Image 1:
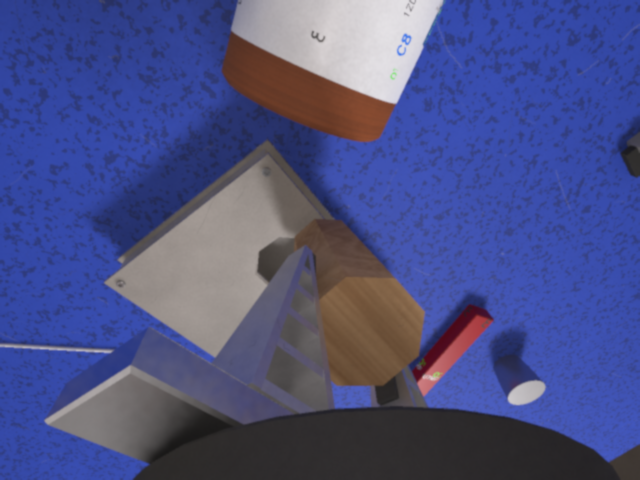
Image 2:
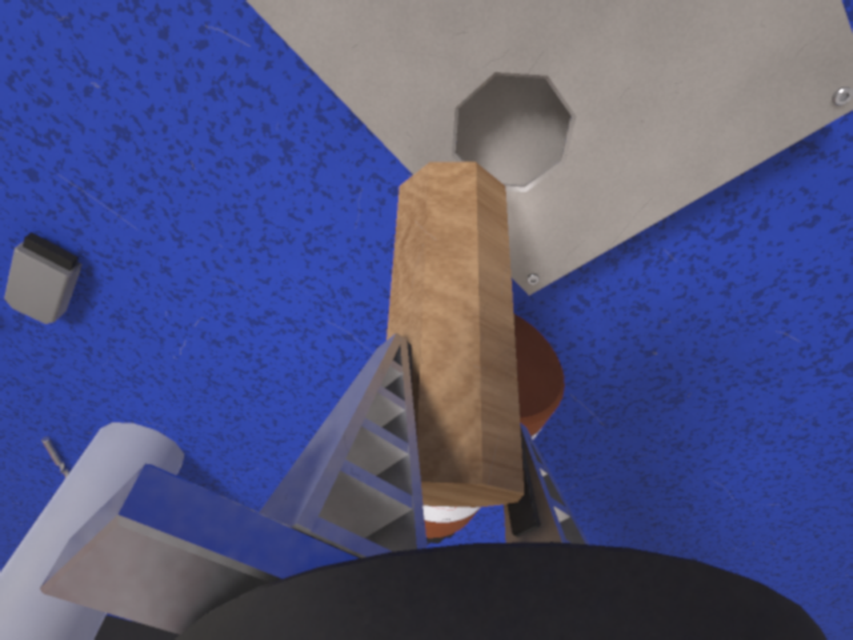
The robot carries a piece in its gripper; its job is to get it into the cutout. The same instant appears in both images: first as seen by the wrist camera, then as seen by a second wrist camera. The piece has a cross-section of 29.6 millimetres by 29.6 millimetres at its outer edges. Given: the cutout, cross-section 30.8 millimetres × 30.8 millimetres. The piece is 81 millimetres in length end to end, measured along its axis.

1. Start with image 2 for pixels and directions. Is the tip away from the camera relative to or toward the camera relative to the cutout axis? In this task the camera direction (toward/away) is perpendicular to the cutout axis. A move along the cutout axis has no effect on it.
Away
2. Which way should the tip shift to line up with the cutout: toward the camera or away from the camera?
Toward
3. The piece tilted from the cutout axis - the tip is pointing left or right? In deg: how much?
Left, 2 deg
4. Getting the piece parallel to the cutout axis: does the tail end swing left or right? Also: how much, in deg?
Left, 2 deg
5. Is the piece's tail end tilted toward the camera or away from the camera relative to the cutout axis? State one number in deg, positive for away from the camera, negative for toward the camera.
+19
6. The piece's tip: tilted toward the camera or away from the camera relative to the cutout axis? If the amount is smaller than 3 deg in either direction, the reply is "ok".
Toward
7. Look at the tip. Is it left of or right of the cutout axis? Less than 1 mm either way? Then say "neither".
Left
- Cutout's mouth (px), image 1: [288, 264]
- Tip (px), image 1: [325, 250]
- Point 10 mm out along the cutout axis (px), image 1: [289, 277]
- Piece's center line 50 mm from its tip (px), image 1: [343, 288]
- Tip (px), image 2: [452, 201]
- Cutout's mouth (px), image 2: [511, 136]
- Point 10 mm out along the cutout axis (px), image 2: [512, 151]
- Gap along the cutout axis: 10 mm
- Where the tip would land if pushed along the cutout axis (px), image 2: [453, 185]
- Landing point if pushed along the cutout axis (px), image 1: [322, 239]
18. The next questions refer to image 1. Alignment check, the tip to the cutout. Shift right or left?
Left
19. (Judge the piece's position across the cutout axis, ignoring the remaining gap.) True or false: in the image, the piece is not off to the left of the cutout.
True
